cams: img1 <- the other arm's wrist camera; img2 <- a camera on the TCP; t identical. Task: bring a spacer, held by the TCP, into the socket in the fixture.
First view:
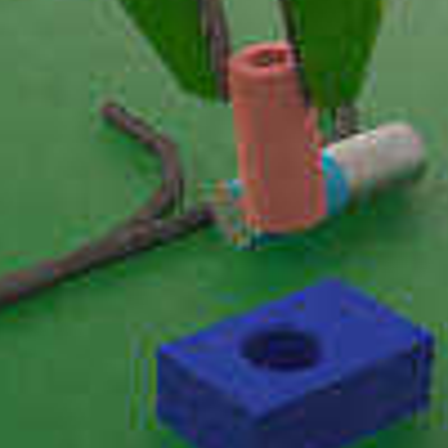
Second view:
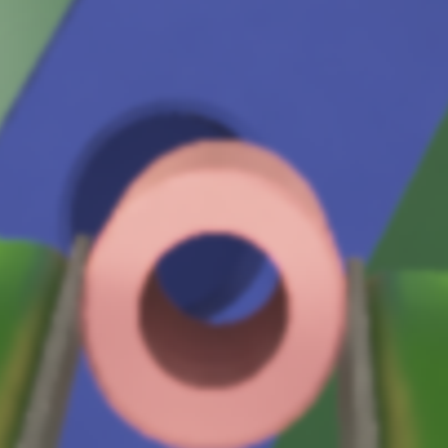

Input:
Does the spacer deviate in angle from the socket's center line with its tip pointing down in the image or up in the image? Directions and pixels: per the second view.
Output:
up

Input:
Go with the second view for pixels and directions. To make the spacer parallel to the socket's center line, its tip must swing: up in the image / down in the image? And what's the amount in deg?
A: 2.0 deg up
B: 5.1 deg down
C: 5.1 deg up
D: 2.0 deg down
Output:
D

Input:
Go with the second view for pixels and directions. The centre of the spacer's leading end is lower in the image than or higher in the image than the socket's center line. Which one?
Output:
lower
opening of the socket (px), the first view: [283, 347]
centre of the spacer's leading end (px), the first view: [286, 213]
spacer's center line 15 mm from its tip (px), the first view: [277, 128]
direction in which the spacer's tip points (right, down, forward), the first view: [0.12, 0.82, 0.56]
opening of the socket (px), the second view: [174, 219]
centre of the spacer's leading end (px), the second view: [218, 256]
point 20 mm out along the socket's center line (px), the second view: [208, 234]
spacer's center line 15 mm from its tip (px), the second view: [216, 283]
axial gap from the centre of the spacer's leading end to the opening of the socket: 26 mm
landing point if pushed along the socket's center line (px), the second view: [174, 233]
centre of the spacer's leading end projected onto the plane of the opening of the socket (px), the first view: [282, 349]
